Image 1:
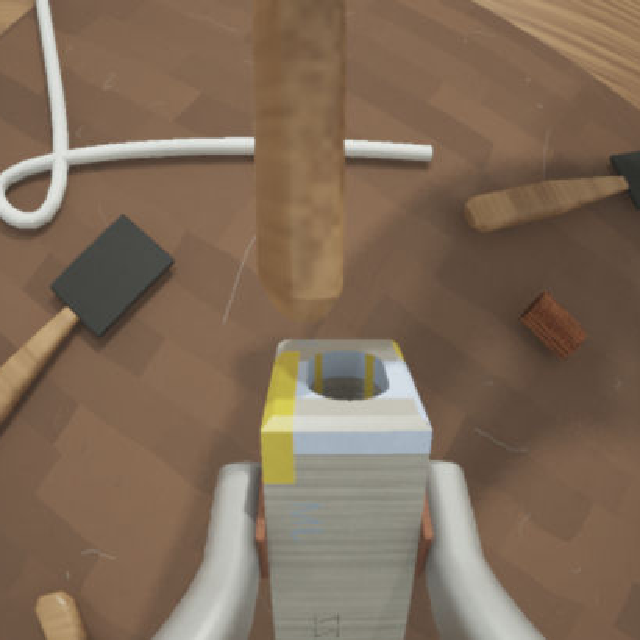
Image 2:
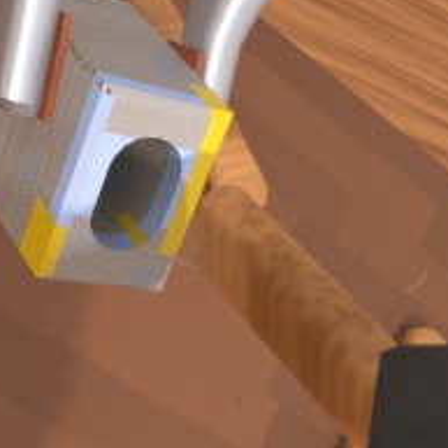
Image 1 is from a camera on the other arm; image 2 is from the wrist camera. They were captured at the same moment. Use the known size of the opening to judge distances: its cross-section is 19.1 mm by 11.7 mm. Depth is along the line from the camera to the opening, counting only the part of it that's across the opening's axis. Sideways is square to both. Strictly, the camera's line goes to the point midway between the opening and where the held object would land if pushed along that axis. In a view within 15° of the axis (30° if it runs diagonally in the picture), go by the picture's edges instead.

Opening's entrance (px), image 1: [346, 372]
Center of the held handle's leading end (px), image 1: [298, 311]
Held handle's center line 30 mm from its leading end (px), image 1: [297, 83]
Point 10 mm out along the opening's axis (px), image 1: [347, 306]
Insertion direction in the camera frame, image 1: [0.00, 0.92, 0.38]
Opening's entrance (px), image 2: [136, 195]
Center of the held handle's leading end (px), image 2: [212, 220]
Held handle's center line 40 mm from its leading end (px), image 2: [353, 372]
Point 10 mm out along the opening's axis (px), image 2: [164, 231]
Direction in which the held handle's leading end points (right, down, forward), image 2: [-0.56, -0.58, 0.59]
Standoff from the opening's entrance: 10.2 mm
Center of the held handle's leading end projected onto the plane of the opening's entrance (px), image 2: [183, 185]
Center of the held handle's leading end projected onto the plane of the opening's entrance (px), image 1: [299, 380]
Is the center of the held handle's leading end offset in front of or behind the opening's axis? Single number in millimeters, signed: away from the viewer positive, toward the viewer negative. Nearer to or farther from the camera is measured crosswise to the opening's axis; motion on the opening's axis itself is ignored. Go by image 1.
-3.1
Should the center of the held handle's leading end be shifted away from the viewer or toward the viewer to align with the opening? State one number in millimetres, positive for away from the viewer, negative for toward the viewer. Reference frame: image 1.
3.1
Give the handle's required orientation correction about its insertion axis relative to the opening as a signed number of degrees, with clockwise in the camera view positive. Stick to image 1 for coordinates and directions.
25°
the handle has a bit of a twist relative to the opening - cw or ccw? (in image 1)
ccw
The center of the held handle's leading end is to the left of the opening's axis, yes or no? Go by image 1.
Yes
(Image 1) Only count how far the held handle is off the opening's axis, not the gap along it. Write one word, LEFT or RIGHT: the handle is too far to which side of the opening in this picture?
LEFT
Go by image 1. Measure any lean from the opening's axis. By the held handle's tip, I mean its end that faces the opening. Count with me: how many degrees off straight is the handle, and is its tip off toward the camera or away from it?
3 degrees, away from the camera.
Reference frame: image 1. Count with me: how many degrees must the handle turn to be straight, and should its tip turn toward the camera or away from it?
3 degrees, toward the camera.
